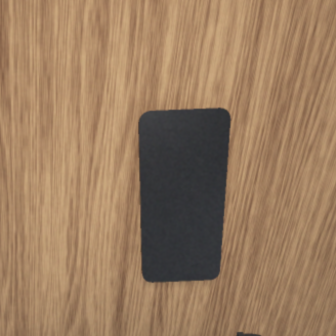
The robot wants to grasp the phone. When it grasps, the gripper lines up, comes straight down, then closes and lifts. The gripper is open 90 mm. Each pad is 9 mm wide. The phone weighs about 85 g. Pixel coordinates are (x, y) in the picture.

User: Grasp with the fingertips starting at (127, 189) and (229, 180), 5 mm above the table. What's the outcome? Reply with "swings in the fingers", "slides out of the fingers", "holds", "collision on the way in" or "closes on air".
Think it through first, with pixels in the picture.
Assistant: Way in: clear.
The fingers overlap it by 4 mm from their tips.
Width at the pads: 74 mm
Once gripped, the pads press on it head-on.
Weight: about 85 g
Center of mass: (181, 201), 16 mm horizontally from the middle of where it's gripped
The pads can hold that.
Answer: holds
